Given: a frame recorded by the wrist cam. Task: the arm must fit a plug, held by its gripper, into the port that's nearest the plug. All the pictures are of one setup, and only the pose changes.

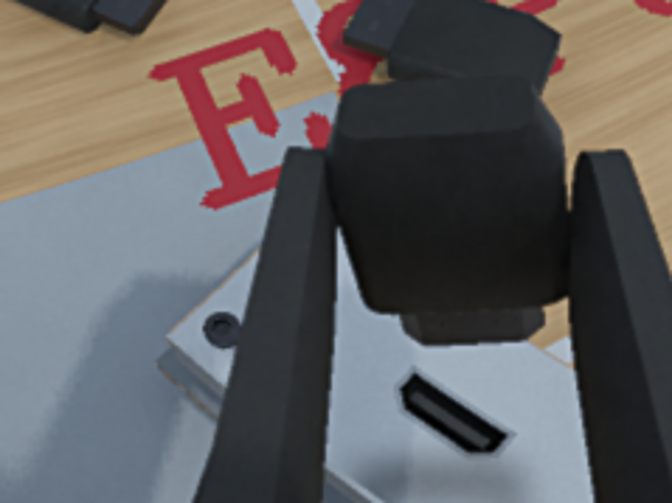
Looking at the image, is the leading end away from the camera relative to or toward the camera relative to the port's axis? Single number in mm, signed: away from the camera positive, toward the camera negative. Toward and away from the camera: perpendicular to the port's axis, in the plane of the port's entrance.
0.5
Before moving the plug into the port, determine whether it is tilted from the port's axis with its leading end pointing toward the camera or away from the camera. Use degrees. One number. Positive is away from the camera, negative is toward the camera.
-7.1
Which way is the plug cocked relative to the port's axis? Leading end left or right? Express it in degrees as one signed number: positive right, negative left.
7.9
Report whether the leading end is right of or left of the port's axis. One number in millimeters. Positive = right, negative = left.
1.8
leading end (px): (474, 327)
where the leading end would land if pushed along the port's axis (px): (464, 415)

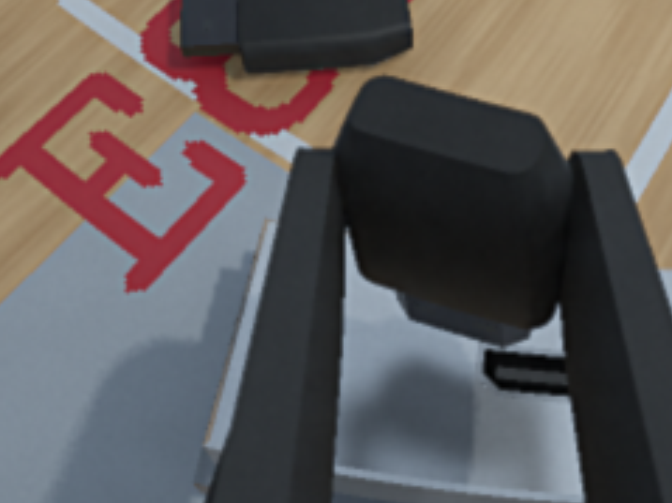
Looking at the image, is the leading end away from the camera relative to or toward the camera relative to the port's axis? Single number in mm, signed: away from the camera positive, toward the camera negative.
0.5
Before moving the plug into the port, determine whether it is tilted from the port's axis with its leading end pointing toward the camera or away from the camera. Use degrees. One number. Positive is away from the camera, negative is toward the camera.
-2.2
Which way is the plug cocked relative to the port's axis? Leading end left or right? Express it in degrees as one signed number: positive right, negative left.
4.6
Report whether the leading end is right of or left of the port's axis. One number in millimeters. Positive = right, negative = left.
-9.8
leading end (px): (463, 317)
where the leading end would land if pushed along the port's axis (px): (460, 356)

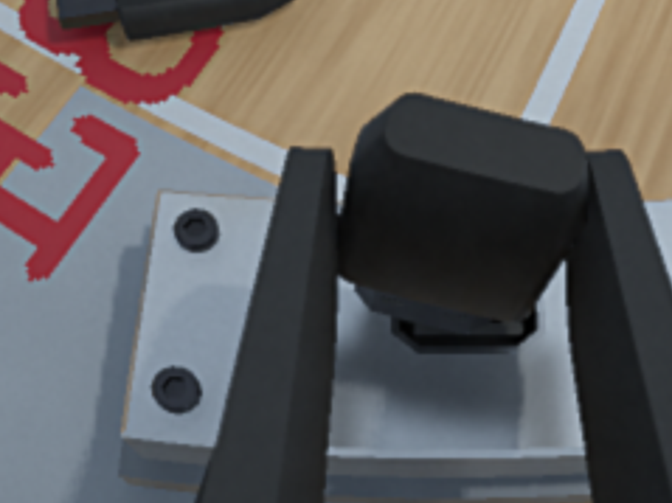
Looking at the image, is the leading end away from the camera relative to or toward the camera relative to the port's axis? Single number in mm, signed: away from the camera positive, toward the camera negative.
0.7
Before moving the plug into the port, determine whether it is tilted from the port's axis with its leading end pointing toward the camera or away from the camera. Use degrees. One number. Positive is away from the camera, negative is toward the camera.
-0.9
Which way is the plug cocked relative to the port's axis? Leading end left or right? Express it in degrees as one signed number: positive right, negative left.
-7.8
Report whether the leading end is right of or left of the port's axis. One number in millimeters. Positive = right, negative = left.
-4.9
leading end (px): (421, 304)
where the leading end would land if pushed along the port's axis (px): (421, 317)

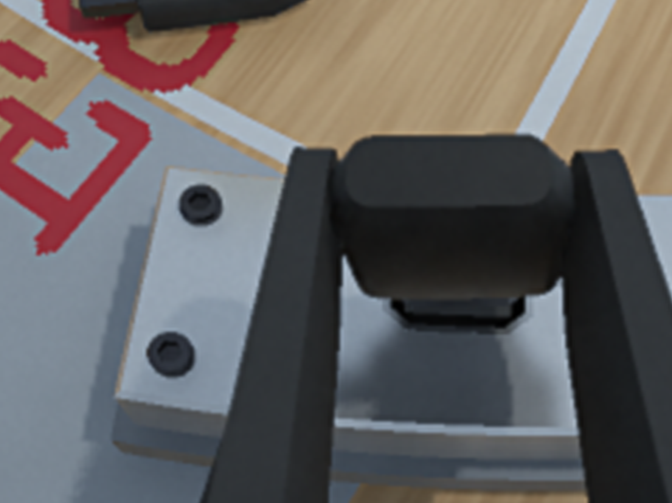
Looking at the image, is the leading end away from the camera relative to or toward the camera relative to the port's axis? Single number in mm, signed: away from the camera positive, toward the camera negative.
0.0
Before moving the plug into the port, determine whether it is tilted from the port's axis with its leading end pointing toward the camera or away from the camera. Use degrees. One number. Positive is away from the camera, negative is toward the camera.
9.6
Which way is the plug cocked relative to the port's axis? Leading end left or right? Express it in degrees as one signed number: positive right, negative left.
2.5
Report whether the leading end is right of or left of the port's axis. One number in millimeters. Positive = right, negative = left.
0.0
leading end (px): (459, 286)
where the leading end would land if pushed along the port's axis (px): (458, 306)

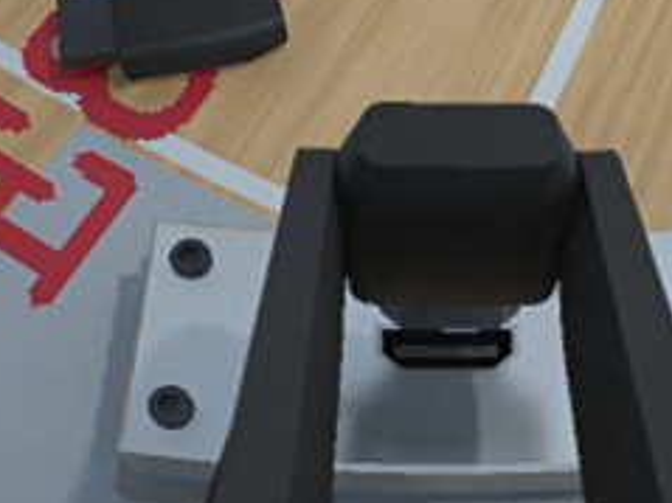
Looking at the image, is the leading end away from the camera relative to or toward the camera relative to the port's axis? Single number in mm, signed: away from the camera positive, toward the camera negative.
0.0
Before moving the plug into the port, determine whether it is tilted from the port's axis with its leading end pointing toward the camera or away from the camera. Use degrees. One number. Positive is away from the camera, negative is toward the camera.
0.0
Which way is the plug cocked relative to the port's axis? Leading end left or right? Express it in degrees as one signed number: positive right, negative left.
0.0
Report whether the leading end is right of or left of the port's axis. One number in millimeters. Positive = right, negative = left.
0.0
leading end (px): (449, 310)
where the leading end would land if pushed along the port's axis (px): (446, 349)
